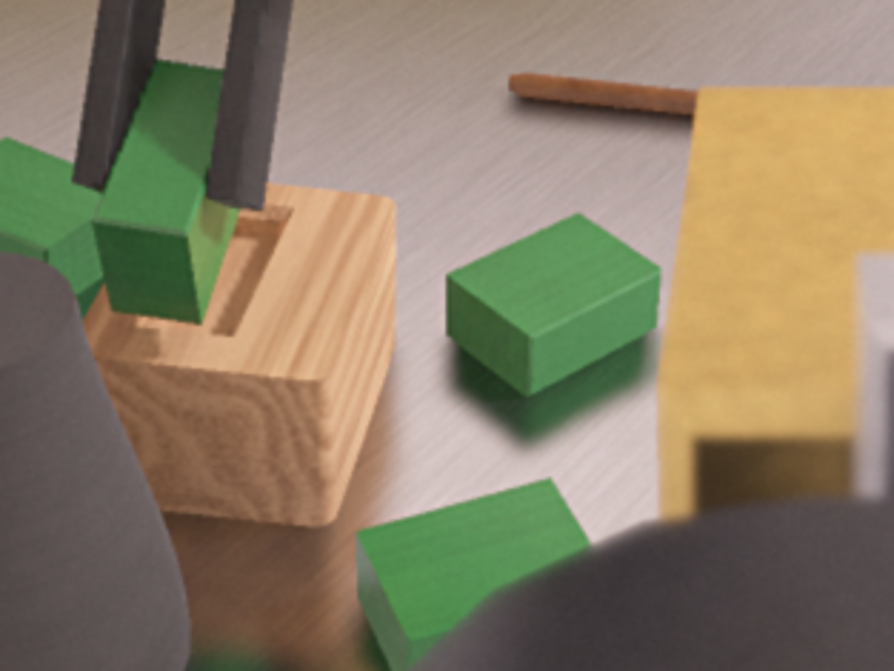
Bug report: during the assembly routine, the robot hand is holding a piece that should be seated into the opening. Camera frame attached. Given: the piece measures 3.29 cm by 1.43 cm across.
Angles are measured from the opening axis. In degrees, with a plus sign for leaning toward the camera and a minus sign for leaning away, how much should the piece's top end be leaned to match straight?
-18°

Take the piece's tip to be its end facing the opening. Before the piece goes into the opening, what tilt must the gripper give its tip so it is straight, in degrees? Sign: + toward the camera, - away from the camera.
+18°

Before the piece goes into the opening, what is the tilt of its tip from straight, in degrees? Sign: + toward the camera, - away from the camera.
-18°

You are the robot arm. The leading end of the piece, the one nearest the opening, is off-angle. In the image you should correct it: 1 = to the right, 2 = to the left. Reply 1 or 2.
2

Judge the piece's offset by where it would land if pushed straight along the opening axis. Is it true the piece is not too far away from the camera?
Yes

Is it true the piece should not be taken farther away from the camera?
No

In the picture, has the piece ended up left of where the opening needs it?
Yes
